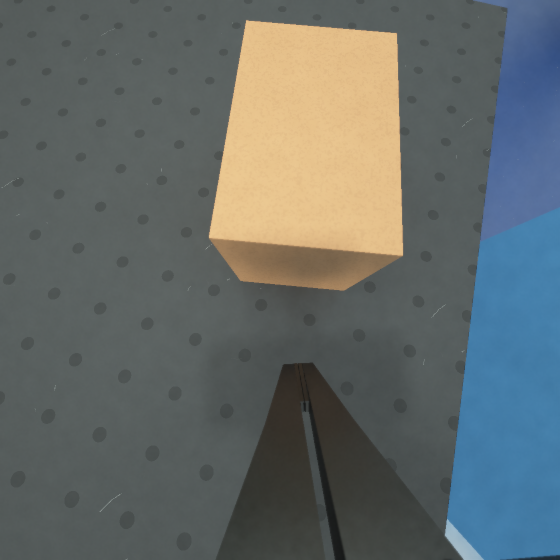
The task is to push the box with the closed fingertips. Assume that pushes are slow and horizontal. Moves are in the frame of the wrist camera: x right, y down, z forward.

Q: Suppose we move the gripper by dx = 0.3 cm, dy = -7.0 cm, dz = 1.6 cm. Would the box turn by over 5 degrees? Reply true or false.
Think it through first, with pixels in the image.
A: The push goes from [297, 367] to [301, 239].
In the image, it goes mostly up.
The center of mass is at [304, 180]. Projected to the push's height, it's at [305, 173].
The push's line passes through the center of mass.
Pushing up, through the center of mass, slides it with almost no turn.
Answer: false

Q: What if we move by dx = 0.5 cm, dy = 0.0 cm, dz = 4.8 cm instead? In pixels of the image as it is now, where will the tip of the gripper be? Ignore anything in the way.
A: [299, 341]

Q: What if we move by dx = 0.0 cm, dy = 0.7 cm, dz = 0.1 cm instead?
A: [297, 379]
